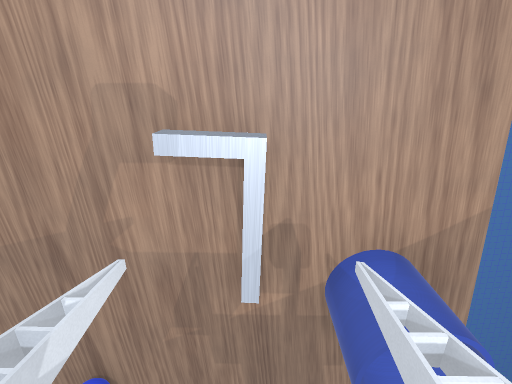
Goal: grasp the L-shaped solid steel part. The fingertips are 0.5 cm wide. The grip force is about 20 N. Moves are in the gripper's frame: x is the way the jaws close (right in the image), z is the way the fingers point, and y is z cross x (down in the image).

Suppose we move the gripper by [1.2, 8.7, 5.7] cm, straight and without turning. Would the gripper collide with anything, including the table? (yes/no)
yes

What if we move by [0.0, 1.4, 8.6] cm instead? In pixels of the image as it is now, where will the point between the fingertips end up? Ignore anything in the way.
[248, 215]

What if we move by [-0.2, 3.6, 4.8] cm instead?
[243, 268]

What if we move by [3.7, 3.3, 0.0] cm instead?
[313, 320]

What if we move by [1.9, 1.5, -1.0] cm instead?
[279, 307]

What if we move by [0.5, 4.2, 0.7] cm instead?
[251, 322]

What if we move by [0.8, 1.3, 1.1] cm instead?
[256, 273]

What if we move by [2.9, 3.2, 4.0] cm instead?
[289, 270]

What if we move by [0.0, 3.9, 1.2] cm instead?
[242, 311]
